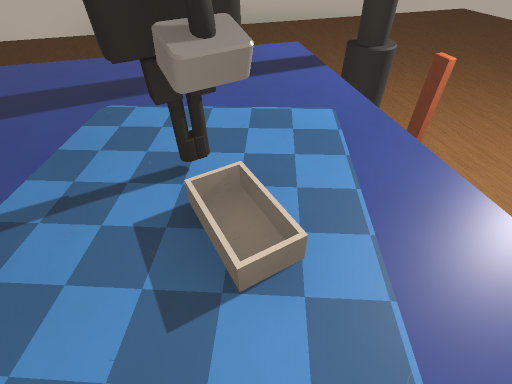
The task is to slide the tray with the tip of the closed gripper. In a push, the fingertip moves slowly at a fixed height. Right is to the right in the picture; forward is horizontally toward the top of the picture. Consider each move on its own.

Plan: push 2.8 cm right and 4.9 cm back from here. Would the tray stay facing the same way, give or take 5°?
Yes

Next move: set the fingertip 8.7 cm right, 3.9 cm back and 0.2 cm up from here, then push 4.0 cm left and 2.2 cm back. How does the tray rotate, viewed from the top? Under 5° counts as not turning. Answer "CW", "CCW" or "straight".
CCW

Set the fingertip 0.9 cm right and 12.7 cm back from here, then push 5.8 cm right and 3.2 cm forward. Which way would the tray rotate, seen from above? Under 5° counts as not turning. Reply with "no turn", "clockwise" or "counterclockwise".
counterclockwise

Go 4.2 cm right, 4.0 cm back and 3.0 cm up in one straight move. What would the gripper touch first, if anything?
Nothing

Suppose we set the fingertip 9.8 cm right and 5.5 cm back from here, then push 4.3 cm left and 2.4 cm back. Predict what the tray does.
It slides along with almost no turn.

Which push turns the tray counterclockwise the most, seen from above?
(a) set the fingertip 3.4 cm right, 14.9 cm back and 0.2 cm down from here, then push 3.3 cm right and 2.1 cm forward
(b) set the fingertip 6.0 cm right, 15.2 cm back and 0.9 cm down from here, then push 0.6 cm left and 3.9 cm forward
(a)

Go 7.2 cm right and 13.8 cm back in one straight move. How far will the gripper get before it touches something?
About 3.9 cm

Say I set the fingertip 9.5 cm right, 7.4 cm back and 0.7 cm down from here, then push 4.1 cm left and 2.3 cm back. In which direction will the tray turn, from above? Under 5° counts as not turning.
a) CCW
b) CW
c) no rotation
b

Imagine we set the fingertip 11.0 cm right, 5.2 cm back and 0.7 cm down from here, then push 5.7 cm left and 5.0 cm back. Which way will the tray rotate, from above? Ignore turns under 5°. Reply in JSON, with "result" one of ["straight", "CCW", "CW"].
{"result": "CW"}

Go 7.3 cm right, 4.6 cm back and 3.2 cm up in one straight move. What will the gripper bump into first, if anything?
Nothing

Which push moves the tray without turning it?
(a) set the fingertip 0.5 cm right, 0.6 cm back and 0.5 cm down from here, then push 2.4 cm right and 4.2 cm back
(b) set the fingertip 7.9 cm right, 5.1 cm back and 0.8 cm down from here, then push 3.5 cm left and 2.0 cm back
(a)

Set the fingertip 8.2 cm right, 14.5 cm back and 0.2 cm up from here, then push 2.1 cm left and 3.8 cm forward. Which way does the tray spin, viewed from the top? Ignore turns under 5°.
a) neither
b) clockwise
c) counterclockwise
a

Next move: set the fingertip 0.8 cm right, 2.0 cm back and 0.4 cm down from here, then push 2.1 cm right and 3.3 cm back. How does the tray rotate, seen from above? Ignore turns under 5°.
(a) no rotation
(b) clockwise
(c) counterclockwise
a

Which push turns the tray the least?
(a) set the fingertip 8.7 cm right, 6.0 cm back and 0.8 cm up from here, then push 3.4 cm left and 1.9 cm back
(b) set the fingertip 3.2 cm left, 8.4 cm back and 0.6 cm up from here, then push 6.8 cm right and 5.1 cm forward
(a)
